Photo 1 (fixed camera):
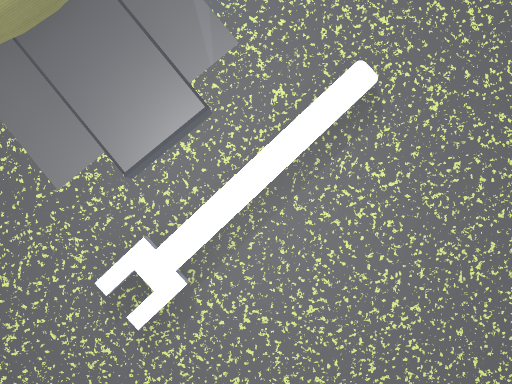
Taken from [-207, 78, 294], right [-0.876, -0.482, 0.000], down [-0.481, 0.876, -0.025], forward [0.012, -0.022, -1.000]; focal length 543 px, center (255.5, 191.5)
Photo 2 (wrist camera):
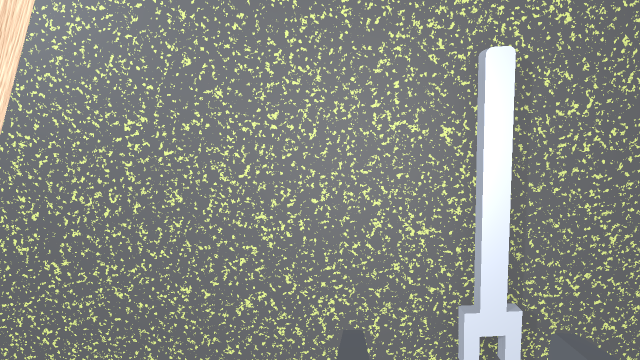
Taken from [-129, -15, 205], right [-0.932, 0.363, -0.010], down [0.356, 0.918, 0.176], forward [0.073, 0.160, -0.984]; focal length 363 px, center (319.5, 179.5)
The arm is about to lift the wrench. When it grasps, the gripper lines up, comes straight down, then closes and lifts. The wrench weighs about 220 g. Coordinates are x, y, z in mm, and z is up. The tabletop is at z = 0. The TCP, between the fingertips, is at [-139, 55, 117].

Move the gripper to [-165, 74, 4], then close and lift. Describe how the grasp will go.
A finger hits the wrench on the way in.

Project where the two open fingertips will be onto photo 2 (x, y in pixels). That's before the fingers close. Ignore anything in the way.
[395, 238] and [482, 239]

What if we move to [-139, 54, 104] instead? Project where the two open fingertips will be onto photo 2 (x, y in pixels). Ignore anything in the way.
[356, 319] and [521, 321]

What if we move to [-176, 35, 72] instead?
[424, 195] and [559, 197]
